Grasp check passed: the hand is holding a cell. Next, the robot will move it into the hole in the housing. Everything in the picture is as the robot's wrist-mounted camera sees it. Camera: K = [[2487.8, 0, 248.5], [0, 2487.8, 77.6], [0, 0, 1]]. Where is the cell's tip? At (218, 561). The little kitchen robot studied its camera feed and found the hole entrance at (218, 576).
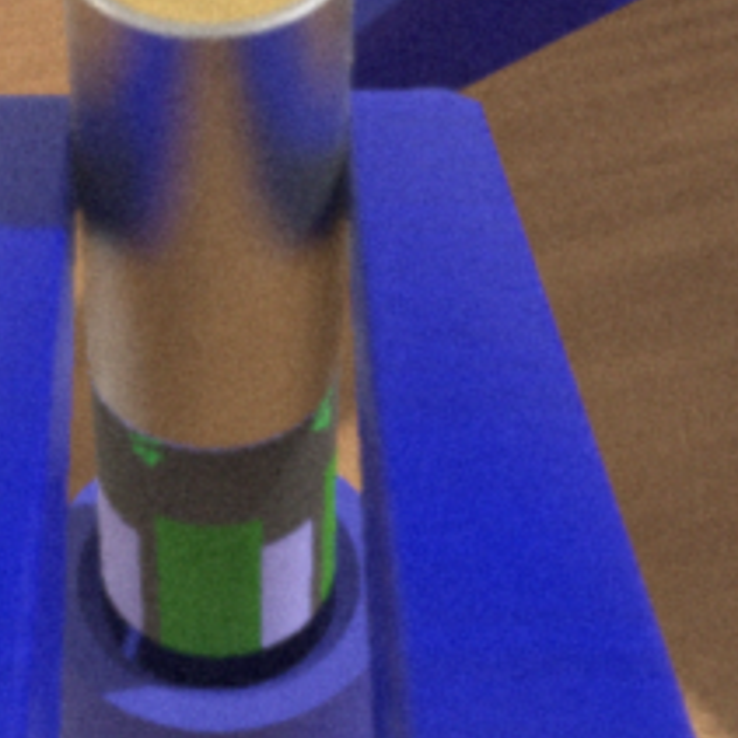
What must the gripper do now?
It's lined up and straight, so guide it straight in.
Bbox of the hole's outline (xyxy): [100, 482, 336, 676]
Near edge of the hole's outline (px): (220, 677)
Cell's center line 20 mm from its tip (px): (214, 346)
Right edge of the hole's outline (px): (336, 573)
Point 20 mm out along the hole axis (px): (214, 364)
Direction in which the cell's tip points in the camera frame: [0.00, 0.74, 0.67]
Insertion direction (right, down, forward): [0.00, 0.74, 0.67]
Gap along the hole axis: 1.5 mm
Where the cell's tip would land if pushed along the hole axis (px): (218, 576)
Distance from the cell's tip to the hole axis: 0.0 mm
